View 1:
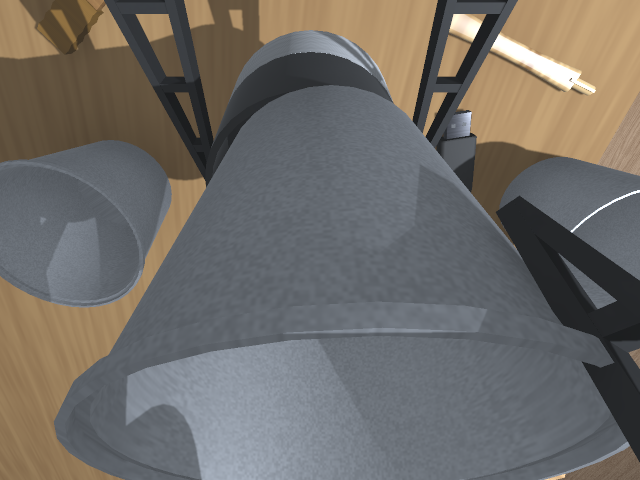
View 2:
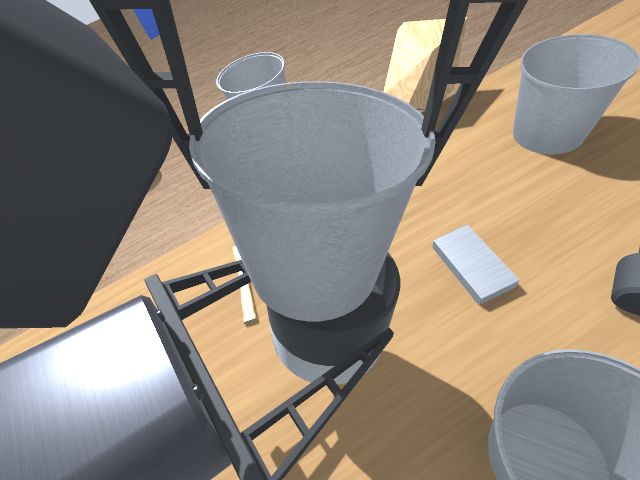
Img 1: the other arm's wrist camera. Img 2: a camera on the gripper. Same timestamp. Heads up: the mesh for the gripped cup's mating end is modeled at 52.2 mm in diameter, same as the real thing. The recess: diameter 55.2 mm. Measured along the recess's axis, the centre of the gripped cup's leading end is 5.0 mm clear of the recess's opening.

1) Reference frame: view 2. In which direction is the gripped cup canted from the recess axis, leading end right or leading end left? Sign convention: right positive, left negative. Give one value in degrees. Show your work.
Leading end at (313, 267)
50 mm back along its center line: (312, 165)
If it were straight, that would be at (313, 165)
The difference has a component of 1.5 px left
At about 3.17 px/mm, that's 1.5 / 3.17 = 0.5 mm
Its rear end leans asin(0.5 / 50) = 1° that way, so its leading end points right
Answer: 1
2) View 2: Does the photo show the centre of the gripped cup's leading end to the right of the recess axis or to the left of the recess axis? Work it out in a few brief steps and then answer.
Leading end at (313, 267), recess at (331, 274)
Gap along the axis ≈ 5.0 mm
Pushed straight in, it lands at (313, 274)
Its miss has a component of 17.5 px left
Scale that way ≈ 2.32 px/mm
Offset = 17.5 / 2.32 = 7.5 mm
Answer: Left
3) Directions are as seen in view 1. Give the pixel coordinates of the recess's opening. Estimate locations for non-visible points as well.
(310, 195)
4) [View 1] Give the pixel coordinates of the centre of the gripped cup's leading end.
(326, 187)
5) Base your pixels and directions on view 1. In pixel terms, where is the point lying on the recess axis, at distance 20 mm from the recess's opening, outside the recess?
(310, 245)
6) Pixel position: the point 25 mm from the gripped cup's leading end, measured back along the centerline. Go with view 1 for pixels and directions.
(331, 258)
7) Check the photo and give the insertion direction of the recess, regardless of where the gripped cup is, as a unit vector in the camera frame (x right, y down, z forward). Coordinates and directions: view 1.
[0.00, -0.72, 0.69]
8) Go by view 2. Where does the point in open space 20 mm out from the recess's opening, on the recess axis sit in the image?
(333, 241)
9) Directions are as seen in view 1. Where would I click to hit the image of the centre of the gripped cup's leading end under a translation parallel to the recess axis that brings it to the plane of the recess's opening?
(326, 176)
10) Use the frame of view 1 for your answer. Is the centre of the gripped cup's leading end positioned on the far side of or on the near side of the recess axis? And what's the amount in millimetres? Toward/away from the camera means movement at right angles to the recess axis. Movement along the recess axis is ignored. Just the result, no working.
Near side, 6.1 mm
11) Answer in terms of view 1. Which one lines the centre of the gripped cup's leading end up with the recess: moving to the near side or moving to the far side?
Far side
